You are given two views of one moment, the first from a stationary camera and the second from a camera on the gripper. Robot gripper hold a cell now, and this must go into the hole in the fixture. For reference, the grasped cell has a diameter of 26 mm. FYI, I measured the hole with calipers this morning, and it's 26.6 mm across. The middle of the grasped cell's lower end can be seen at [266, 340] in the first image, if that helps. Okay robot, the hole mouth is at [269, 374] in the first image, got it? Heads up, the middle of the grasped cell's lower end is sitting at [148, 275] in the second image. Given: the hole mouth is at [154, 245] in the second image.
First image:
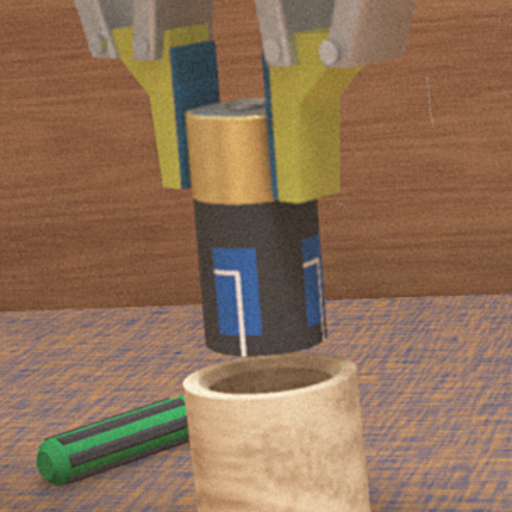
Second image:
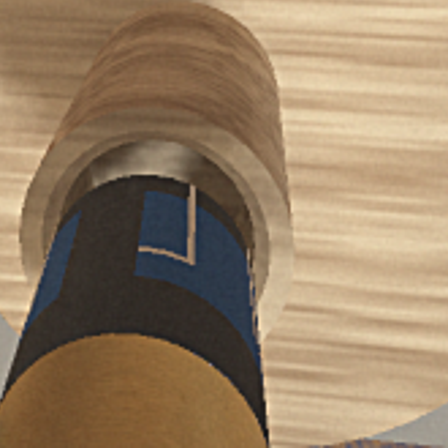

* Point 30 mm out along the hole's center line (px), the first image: [254, 236]
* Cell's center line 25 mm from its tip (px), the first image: [257, 225]
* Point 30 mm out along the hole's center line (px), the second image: [125, 397]
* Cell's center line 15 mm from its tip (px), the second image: [140, 352]
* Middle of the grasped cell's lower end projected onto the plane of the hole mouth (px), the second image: [154, 245]
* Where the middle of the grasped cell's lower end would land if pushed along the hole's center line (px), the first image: [269, 374]
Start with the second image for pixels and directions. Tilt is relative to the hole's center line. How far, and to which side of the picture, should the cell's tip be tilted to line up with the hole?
2.6° to the right
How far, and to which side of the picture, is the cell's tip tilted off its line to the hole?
2.6° to the left
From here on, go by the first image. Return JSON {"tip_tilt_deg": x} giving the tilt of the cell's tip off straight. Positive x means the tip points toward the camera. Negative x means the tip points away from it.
{"tip_tilt_deg": -2.1}
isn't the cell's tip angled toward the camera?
no
